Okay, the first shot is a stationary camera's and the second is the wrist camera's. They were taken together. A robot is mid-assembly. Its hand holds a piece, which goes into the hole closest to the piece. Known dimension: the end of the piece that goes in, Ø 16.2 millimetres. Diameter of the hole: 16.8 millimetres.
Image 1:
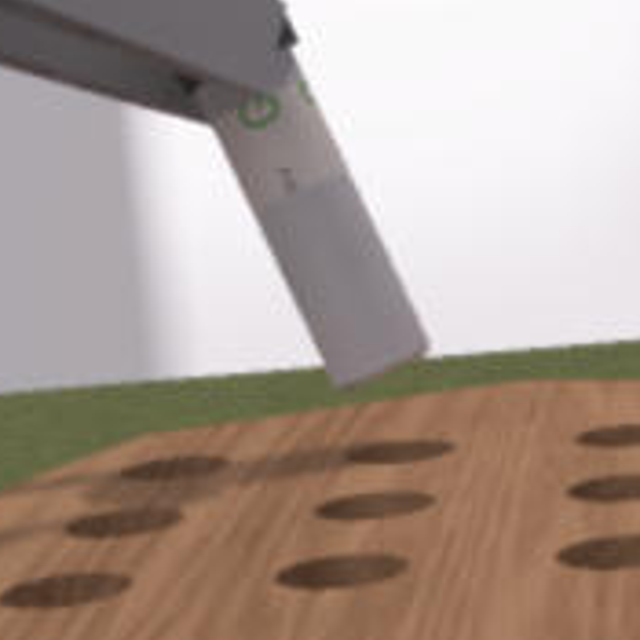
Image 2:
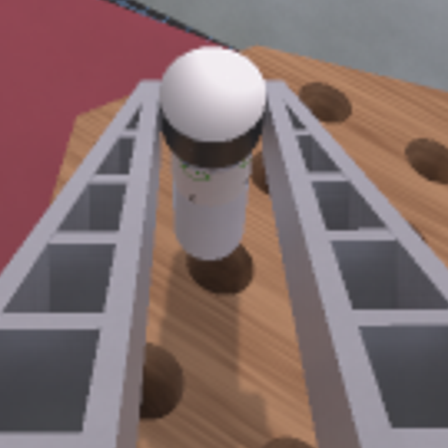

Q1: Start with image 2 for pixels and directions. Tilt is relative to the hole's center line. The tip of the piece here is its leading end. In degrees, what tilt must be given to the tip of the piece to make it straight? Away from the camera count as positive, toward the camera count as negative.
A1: -19.5°
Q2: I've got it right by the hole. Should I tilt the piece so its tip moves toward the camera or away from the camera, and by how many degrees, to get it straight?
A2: Tip toward the camera, 19.5°
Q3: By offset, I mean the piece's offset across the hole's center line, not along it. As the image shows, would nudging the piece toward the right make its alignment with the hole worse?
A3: No
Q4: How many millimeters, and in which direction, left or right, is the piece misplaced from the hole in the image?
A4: 5.4 mm, left
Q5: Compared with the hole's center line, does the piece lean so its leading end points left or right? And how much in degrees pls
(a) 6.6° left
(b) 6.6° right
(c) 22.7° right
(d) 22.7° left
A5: b
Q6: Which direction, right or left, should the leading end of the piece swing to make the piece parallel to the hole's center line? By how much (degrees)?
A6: Left, 6.6°
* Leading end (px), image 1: (385, 371)
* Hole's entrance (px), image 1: (401, 451)
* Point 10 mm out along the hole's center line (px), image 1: (394, 387)
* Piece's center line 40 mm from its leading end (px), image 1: (273, 133)
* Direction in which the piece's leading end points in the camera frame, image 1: [0.42, 0.90, 0.06]
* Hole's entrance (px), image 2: (220, 263)
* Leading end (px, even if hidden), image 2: (209, 226)
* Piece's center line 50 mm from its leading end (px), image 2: (211, 123)
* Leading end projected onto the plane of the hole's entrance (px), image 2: (198, 257)
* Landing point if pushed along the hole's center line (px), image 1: (392, 445)
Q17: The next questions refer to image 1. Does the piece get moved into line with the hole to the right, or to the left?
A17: right
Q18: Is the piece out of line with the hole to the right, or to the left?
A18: left
